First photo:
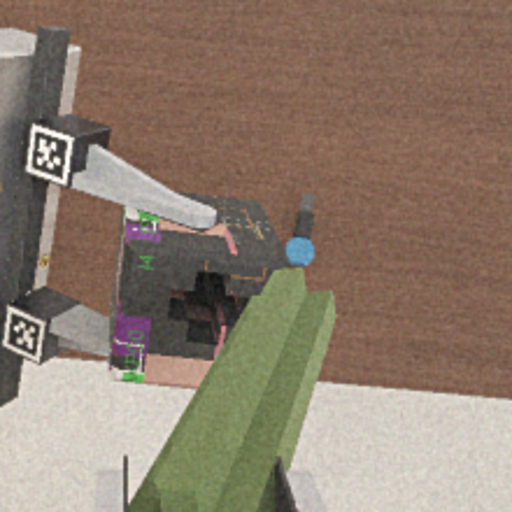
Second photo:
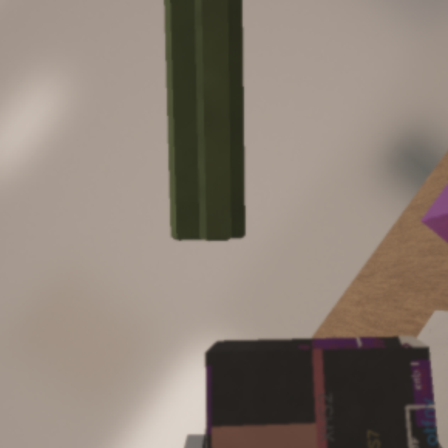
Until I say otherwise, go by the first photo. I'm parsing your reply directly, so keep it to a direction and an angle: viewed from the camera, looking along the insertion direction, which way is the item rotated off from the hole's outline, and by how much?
counterclockwise 18°

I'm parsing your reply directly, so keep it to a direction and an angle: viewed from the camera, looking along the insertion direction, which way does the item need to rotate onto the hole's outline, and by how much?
clockwise 18°

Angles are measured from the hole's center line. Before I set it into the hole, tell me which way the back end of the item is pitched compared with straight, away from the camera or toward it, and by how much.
Toward the camera by 9°

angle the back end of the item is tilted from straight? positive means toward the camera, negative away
+9°

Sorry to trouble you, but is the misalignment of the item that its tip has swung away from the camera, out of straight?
Yes

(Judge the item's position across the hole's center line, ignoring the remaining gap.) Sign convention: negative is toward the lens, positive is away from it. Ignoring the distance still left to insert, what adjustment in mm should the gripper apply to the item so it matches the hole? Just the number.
7.8

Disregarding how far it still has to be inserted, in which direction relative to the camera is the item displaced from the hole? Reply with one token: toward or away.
toward

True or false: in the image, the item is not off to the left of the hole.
True

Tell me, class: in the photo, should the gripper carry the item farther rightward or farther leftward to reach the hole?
It should carry it farther leftward.

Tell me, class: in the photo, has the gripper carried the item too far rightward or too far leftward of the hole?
It has carried it too far rightward.

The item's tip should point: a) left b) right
a

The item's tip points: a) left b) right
b
